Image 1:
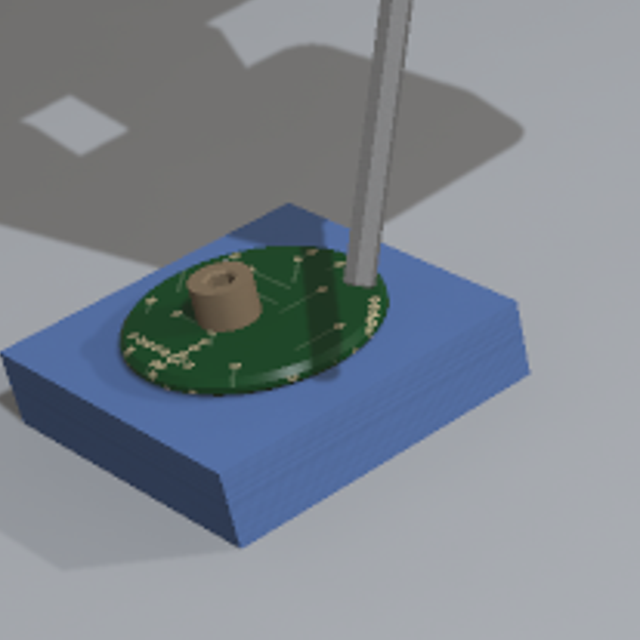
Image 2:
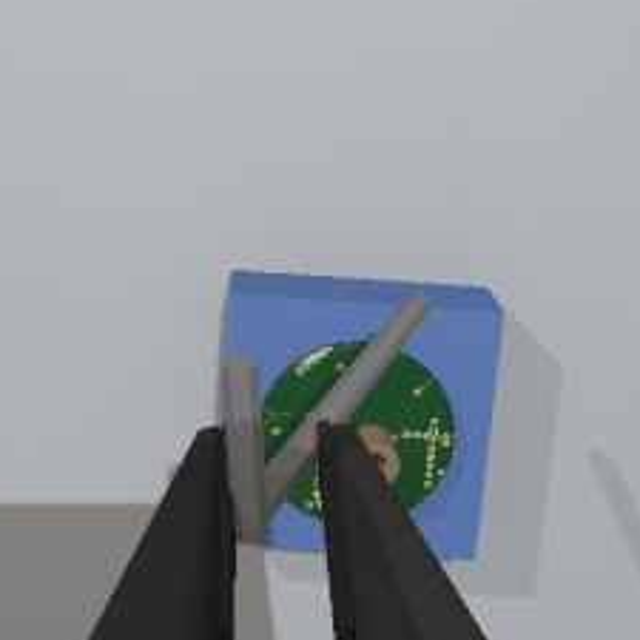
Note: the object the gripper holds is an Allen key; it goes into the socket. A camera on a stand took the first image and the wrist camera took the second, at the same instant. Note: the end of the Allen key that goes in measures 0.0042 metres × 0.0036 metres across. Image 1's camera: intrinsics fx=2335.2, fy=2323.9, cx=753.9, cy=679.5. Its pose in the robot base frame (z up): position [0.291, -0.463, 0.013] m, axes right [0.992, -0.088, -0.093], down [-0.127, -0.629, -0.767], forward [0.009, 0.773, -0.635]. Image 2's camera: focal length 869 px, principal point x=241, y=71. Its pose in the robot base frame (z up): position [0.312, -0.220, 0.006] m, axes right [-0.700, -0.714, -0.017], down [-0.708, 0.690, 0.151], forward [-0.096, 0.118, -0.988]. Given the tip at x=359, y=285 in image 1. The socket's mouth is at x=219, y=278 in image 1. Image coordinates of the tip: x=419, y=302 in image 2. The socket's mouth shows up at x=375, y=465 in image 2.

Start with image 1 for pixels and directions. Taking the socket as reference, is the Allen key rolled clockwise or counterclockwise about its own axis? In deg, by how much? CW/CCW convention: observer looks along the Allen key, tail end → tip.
Can't tell exactly from this view: somewhere between 14.0° clockwise and 18.0° counterclockwise. I'd look again from closer, or from another side.
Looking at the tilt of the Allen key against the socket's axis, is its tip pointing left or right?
Left
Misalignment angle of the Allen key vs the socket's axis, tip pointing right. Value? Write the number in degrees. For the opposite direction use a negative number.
-21.0
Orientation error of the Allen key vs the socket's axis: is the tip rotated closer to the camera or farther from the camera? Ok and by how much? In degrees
23.0° closer
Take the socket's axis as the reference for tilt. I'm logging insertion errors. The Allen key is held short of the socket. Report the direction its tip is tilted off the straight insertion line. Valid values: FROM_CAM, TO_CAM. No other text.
TO_CAM
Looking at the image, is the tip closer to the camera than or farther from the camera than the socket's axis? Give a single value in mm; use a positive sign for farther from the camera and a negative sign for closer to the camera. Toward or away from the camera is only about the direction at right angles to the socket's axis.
-34
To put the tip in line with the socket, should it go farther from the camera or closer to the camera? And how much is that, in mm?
34 mm farther
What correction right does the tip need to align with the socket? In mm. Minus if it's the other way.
-18
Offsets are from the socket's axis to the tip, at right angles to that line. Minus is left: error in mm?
18 mm
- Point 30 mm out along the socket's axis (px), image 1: x=165, y=80
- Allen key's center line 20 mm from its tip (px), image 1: x=380, y=126
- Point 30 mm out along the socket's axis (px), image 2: x=401, y=582
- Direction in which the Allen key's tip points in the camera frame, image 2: [0.52, -0.22, 0.83]
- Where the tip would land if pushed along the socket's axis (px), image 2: x=406, y=274
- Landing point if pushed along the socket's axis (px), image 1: x=378, y=368
